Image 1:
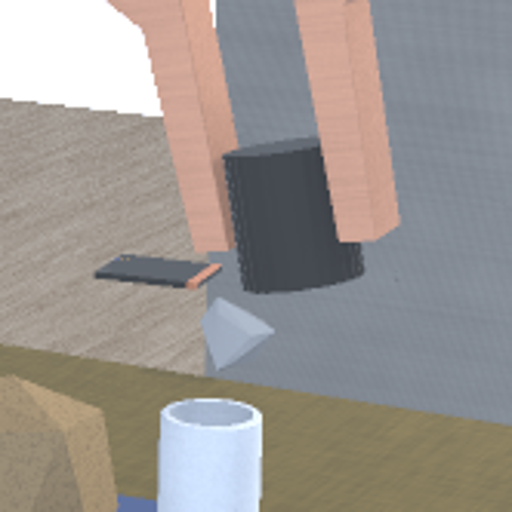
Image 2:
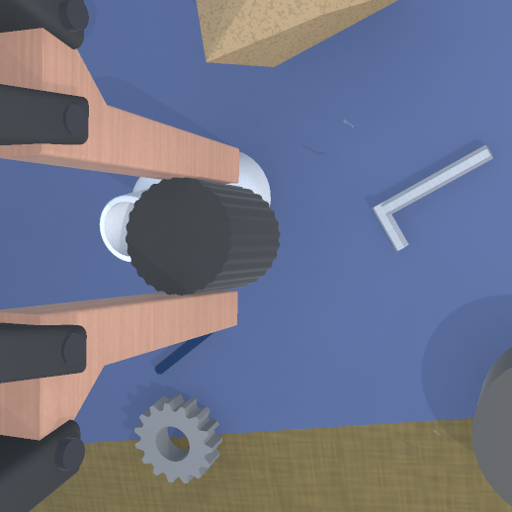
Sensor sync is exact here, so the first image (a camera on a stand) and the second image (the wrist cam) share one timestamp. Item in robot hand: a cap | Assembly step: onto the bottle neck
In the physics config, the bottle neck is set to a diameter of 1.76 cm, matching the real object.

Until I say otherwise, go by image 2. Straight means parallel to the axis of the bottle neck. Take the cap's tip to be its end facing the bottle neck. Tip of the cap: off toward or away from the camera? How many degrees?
Away, 5°
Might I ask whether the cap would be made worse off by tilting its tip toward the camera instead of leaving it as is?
No
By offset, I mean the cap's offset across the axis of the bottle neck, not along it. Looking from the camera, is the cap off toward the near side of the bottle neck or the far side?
Near side
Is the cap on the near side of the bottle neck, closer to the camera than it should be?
Yes
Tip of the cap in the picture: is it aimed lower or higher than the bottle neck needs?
lower
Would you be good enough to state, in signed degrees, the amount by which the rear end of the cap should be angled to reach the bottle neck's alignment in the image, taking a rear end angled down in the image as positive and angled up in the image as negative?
+11°
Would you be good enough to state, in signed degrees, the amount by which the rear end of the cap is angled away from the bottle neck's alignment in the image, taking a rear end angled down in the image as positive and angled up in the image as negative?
-11°
